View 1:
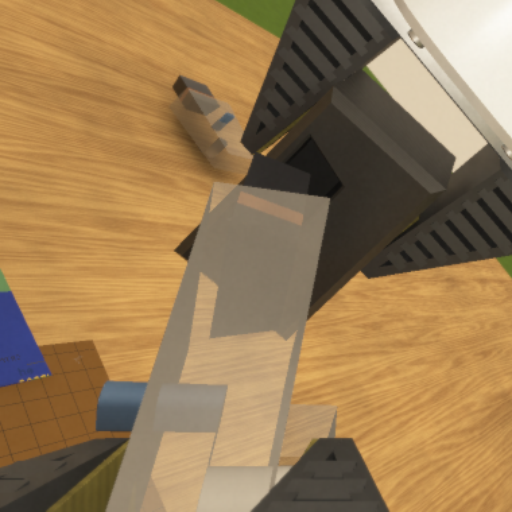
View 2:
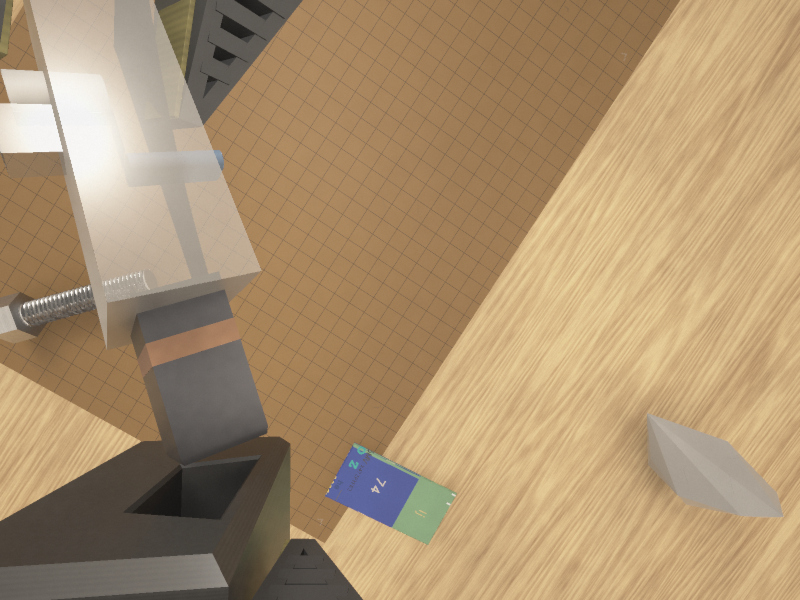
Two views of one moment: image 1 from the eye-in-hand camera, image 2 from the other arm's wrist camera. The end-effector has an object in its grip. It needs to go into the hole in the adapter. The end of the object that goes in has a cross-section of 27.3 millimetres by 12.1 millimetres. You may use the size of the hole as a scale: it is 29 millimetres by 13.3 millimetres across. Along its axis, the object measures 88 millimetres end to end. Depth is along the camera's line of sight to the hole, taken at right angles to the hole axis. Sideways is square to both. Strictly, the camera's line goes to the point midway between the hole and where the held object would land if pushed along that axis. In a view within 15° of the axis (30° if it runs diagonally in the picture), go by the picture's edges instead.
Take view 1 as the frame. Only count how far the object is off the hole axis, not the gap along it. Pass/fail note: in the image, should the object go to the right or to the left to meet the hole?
To the right
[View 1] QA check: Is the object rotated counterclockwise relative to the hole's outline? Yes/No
Yes
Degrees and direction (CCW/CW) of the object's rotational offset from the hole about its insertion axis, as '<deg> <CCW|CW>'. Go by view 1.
27.6 CCW
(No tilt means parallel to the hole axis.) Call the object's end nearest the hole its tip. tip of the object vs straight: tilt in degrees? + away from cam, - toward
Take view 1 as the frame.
-1.9°
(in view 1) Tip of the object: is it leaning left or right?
Left.
